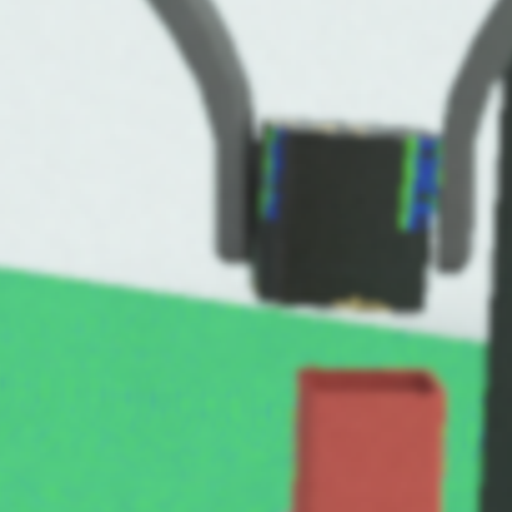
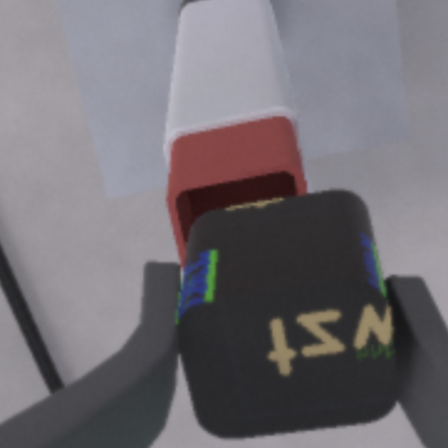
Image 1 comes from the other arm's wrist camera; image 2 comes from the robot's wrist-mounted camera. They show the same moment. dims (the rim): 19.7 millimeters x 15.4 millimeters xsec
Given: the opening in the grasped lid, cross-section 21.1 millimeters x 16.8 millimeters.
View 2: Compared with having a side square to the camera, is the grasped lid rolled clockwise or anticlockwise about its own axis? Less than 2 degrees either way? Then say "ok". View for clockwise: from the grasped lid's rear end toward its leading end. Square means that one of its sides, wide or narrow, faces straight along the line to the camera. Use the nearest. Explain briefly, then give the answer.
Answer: Across its leading end, its midline runs from (197, 278) to (373, 250)
Square to the camera, that would run from (195, 269) to (374, 260)
So it's rolled about 7° anticlockwise
Answer: anticlockwise
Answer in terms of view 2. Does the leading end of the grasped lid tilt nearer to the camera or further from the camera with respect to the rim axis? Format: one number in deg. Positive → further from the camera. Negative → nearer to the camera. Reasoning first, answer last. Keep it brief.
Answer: If it were straight, the grasped lid would be seen about 26° from end-on
It's seen about 28° from end-on
Its rear end leans 28 - 26 = 2° further from the camera, so its leading end points nearer to the camera
Answer: -2
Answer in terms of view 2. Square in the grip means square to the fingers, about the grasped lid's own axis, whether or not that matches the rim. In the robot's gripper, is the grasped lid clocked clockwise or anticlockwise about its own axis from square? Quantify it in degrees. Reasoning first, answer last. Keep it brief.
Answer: Across its leading end, its midline runs from (197, 278) to (373, 250)
Square in the fingers, that would run from (195, 256) to (373, 272)
So it's rolled about 16° anticlockwise
Answer: 16 degrees anticlockwise
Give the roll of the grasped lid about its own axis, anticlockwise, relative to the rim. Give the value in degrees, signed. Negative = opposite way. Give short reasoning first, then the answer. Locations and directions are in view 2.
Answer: Across its leading end, its midline runs from (197, 278) to (373, 250)
Matched to the rim, that would run from (197, 278) to (373, 250)
So it's rolled about 0°
Answer: 0
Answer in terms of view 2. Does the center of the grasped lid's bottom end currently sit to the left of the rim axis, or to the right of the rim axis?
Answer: right
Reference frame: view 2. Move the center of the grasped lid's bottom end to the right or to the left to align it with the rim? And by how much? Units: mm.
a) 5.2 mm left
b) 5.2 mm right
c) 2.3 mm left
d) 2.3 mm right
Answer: a
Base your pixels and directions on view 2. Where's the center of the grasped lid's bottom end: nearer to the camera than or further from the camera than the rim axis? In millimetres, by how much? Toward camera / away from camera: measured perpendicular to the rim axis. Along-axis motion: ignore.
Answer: 1.6 mm further
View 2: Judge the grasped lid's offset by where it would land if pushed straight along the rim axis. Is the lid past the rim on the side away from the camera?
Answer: Yes
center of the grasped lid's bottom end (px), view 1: (335, 298)
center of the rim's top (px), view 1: (370, 380)
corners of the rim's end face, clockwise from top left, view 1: (294, 366), (431, 368), (450, 396), (305, 394)
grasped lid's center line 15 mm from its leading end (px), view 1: (344, 192)
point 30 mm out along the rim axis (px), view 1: (379, 169)
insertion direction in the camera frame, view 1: [-0.03, 0.99, 0.16]
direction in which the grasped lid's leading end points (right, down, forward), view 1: [-0.08, 0.99, 0.13]
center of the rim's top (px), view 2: (241, 224)
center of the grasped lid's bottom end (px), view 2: (283, 264)
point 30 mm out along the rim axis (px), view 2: (247, 326)
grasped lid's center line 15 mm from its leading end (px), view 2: (285, 322)
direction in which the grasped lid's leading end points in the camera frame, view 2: [0.11, -0.54, 0.83]
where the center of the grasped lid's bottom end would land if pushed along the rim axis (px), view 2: (278, 230)
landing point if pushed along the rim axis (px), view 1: (332, 376)
